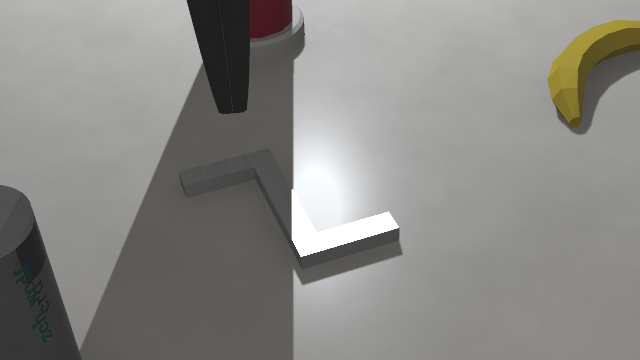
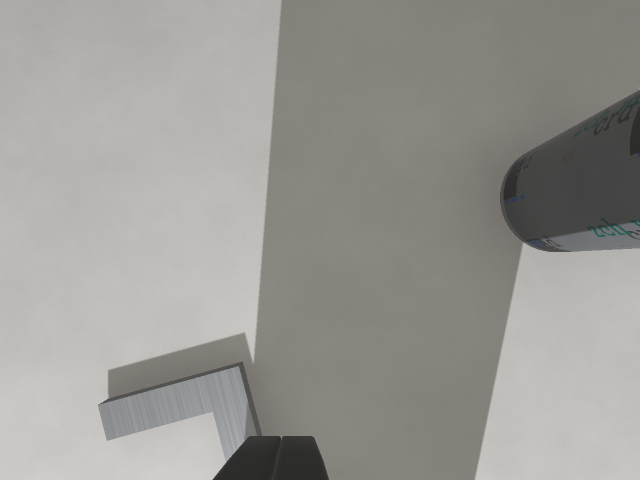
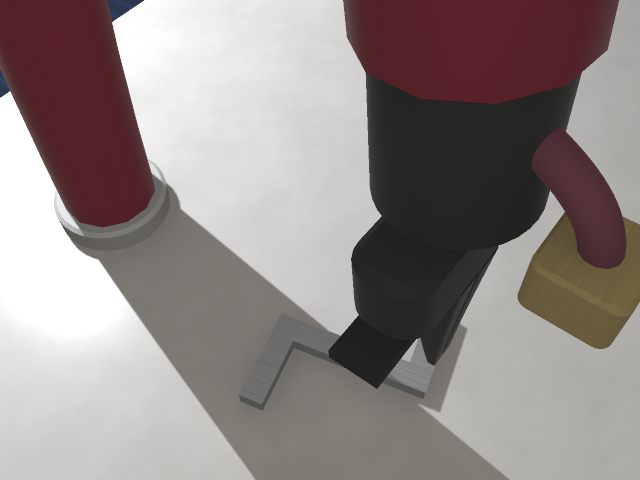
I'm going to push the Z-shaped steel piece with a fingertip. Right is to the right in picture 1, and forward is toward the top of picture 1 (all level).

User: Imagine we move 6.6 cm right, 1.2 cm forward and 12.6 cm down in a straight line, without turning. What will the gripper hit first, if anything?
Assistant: Nothing
